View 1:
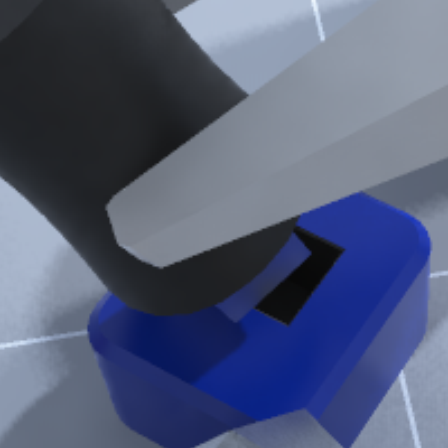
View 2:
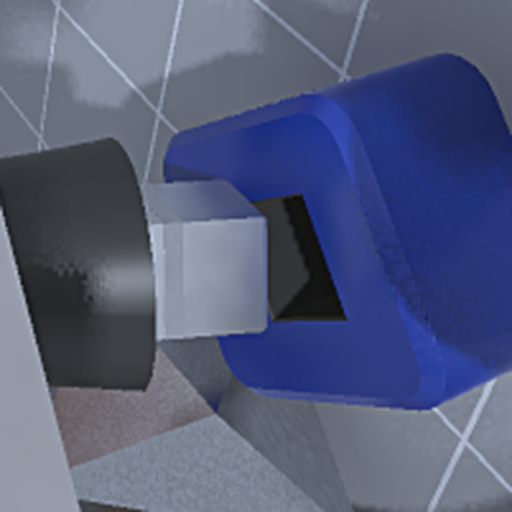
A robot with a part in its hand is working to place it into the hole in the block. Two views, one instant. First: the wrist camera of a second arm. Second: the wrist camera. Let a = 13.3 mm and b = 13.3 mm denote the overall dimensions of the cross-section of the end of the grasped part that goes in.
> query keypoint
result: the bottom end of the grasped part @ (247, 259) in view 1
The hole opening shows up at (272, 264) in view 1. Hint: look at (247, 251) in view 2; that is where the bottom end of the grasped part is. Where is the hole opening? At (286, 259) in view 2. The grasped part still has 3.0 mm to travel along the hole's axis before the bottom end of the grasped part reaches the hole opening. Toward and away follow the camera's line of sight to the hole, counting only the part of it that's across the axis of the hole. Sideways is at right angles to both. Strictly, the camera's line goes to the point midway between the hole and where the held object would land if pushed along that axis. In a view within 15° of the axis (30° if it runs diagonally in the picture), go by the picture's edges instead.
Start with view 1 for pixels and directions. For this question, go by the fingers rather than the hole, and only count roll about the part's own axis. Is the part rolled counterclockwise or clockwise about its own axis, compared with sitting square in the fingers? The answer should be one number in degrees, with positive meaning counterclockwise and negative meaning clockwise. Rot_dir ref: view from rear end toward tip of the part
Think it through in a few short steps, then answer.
Across its tip, its midline runs from (212, 292) to (283, 227)
Square in the fingers, that would run from (206, 282) to (289, 236)
So it's rolled about 17° counterclockwise
=> +17
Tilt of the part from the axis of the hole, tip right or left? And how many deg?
right, 20°
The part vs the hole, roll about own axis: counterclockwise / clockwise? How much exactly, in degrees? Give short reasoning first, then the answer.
Across its tip, its midline runs from (212, 292) to (283, 227)
Matched to the hole, that would run from (224, 300) to (270, 218)
So it's rolled about 22° clockwise
=> clockwise, 22°
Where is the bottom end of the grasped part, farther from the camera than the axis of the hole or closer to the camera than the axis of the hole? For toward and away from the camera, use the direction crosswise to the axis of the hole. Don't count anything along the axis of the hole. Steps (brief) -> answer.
View 1: tip at (247, 259), hole at (272, 264)
View 2: tip at (247, 251), hole at (286, 259)
Let g be the gap along the axis, d the offset away from view 1's camera, and s the offset to the right in view 1
s ≈ -3.1 mm
In view 1 it looks 1.1 mm out along the axis: 0.57 g + 0.82 d + 0.01 s = 1.1
In view 2 it looks 3.7 mm out along the axis: 0.83 g - 0.48 d - 0.29 s = 3.7
Solving: g = 3.0 mm, d = -0.7 mm
=> closer
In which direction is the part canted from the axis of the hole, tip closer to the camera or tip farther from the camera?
farther
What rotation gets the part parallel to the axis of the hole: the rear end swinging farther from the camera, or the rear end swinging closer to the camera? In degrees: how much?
farther, 4°
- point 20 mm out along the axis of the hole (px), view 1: (259, 170)
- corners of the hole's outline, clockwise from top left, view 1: (257, 208), (342, 249), (287, 323), (201, 279)
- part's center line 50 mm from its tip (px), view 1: (32, 39)
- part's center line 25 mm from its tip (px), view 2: (36, 266)
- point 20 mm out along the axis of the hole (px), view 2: (142, 314)
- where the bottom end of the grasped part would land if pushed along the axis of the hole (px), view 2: (267, 244)
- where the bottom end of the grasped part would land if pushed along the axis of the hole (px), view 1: (249, 272)
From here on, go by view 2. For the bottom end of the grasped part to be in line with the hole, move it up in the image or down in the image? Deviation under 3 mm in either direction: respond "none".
none
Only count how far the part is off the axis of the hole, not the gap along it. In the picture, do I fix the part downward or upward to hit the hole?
Fix it downward in the picture.
